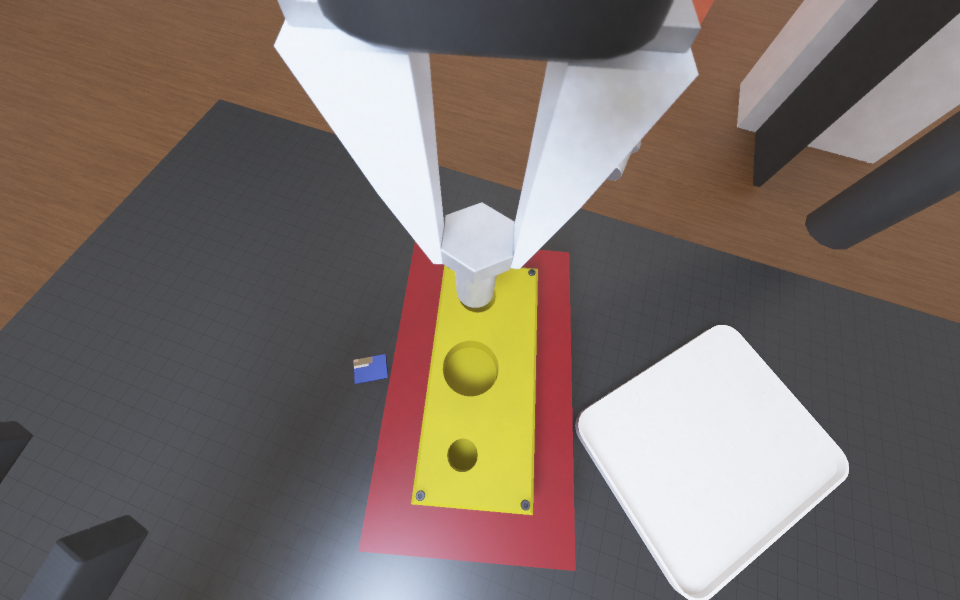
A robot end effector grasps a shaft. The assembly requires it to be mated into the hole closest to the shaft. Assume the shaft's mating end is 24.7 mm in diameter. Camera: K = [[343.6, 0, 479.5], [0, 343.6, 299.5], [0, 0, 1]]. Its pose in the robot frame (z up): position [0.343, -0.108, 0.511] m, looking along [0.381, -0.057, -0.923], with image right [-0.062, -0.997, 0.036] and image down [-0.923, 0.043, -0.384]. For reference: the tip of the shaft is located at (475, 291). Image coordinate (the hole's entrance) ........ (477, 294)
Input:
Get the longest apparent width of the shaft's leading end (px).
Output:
33
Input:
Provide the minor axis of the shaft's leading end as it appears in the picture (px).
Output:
30
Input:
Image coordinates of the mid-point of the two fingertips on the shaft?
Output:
(477, 253)
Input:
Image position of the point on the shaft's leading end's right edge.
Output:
(491, 292)
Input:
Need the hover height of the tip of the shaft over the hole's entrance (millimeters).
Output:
40.8
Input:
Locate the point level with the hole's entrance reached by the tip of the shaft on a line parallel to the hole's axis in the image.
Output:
(474, 312)
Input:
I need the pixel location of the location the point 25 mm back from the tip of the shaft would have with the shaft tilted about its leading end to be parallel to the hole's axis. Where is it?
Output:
(476, 274)
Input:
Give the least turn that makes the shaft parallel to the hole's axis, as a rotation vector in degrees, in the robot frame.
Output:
[0, 0, 0]
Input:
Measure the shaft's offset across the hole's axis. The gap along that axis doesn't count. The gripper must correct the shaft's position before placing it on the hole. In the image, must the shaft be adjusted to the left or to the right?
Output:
To the right
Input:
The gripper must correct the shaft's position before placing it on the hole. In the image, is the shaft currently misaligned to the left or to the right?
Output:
To the left
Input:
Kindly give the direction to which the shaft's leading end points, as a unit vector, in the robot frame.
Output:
[0.00, 0.00, -1.00]
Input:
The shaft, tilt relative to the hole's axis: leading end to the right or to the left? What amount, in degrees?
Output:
0°
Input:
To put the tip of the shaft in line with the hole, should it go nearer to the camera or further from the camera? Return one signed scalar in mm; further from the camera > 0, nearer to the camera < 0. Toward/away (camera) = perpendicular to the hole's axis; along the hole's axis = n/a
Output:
15.4
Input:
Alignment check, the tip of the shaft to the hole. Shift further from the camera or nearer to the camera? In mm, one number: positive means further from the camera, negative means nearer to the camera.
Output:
15.4
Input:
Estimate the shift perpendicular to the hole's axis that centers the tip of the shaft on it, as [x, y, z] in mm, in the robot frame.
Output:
[15.0, -3.6, 0.0]
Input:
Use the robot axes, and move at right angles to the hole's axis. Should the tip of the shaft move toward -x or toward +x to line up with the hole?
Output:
+x
